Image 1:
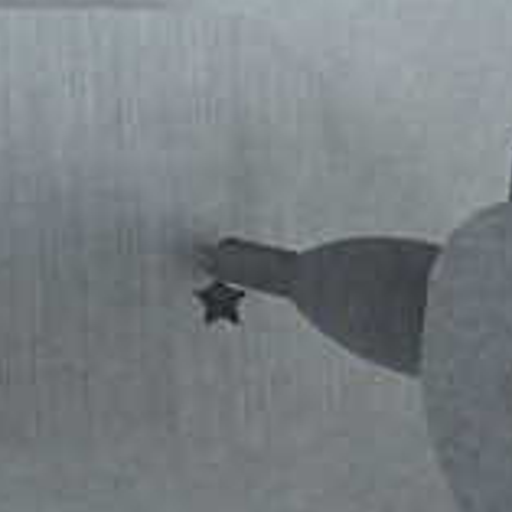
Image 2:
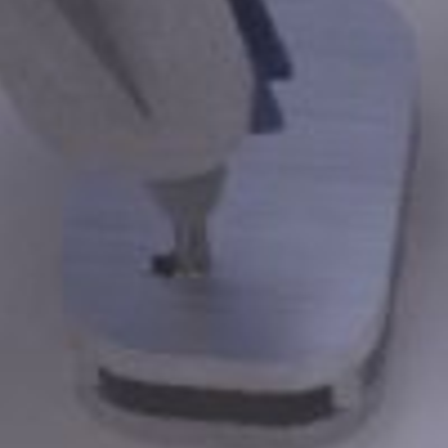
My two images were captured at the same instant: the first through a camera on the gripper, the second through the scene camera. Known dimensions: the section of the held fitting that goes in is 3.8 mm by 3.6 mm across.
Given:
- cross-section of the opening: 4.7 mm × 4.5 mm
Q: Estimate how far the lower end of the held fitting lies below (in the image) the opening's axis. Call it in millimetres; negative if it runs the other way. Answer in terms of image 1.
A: -3
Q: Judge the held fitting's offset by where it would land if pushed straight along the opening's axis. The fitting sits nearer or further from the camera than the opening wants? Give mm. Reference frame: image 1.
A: Nearer, 1 mm.
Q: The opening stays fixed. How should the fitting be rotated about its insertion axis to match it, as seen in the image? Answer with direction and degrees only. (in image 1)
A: counterclockwise 20 degrees
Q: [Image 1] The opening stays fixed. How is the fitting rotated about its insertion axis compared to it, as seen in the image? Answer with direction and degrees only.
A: clockwise 20 degrees
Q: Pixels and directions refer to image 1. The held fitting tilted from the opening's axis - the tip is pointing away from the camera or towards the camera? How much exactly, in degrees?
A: towards, 7°
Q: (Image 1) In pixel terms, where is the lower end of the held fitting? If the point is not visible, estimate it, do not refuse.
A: [219, 259]
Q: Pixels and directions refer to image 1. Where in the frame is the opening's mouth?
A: [220, 300]
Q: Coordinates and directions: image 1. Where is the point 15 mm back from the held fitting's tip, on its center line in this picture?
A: [352, 292]
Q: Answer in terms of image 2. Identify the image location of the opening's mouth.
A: [166, 265]
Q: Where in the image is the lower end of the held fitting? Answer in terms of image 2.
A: [197, 263]
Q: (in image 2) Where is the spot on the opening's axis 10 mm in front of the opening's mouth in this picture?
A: [160, 207]
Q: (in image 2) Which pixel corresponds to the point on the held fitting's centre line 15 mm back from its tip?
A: [186, 189]
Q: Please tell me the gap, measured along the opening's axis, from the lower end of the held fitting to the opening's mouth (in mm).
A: 1 mm
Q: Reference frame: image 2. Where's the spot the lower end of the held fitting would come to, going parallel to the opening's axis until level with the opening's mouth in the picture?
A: [197, 267]
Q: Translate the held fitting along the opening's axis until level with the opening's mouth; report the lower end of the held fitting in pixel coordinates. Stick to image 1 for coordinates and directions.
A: [215, 258]
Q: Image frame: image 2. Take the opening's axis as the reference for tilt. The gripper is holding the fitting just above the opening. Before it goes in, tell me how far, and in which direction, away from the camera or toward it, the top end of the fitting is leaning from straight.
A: 6 degrees, toward the camera
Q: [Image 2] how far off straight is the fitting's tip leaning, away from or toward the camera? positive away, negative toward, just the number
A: +6°
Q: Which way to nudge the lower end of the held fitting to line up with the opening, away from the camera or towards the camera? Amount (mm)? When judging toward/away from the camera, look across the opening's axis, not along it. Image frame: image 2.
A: away, 1 mm
